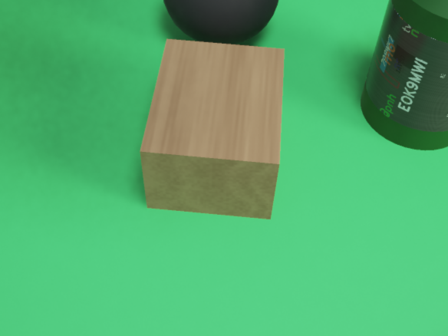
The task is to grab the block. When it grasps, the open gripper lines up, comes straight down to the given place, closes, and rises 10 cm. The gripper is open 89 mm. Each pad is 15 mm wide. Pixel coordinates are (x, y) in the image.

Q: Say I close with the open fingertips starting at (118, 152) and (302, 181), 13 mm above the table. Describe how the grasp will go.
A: It's held firmly, and lifts cleanly.
